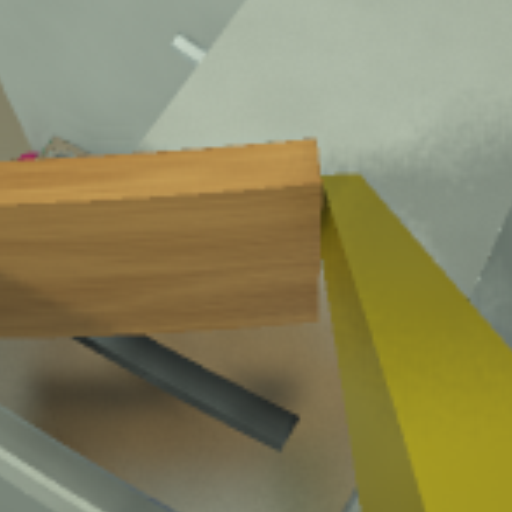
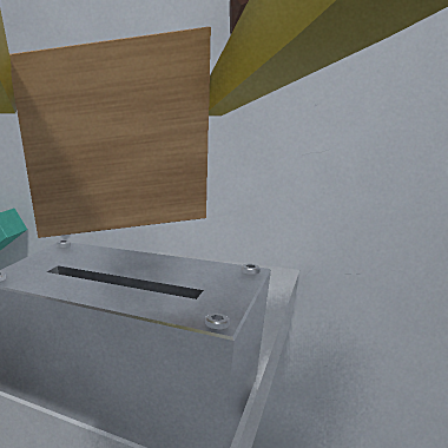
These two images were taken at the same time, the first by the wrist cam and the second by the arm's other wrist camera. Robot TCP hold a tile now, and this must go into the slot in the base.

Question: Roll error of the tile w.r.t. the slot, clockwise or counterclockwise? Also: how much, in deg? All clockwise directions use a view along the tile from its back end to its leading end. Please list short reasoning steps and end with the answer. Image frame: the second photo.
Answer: Across its leading end, its midline runs from (38, 235) to (203, 215)
Matched to the slot, that would run from (52, 219) to (203, 232)
So it's rolled about 33° counterclockwise
Answer: Counterclockwise, 33°

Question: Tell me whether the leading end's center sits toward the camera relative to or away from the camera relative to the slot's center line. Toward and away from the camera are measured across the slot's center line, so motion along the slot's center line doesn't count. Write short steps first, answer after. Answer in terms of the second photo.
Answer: The second photo: leading end at (120, 225), slot at (118, 280)
The first photo: leading end at (153, 317), slot at (155, 363)
Let g be the gap along the axis, d the offset away from the second photo's camera, and s the offset to the right in the second photo
s ≈ 0.6 mm
In the second photo it looks 17.0 mm out along the axis: 0.93 g + 0.37 d = 17.0
In the first photo it looks 7.4 mm out along the axis: 0.36 g + 0.9 d - 0.24 s = 7.4
Solving: g = 17.8 mm, d = 1.3 mm
Answer: Away

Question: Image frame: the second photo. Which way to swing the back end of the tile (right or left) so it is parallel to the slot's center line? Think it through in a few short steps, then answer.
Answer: Leading end at (120, 225)
30 mm back along its center line: (112, 122)
If it were straight, that would be at (119, 121)
The difference has a component of 6.5 px left
At about 3.6 px/mm, that's 6.5 / 3.6 = 1.8 mm
Its back end leans asin(1.8 / 30) = 3° that way, so its leading end points right
Answer: Right

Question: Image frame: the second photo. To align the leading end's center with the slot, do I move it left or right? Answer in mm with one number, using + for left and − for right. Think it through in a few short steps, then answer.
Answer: Leading end at (120, 225), slot at (118, 280)
Gap along the axis ≈ 17.9 mm
Pushed straight in, it lands at (120, 279)
Its miss has a component of 1.8 px right
Scale that way ≈ 3.11 px/mm
Offset = 1.8 / 3.11 = 0.6 mm
Answer: +0.6

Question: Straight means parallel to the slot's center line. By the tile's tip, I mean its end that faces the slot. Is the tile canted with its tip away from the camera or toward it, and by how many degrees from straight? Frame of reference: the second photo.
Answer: Tip away from the camera, 5°

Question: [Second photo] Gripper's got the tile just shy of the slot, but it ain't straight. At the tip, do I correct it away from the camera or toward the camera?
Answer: Toward
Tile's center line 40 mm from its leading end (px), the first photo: (111, 212)
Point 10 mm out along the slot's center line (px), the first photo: (152, 341)
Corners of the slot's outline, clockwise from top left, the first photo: (44, 277), (301, 417), (279, 452), (21, 307)
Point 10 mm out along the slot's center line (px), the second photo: (118, 250)
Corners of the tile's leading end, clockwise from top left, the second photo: (39, 231), (200, 212), (206, 218), (38, 238)
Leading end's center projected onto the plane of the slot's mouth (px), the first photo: (159, 357)

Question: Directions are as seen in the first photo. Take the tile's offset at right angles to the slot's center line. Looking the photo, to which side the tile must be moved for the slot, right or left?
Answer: Left

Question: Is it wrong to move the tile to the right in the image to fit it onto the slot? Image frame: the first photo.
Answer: Yes
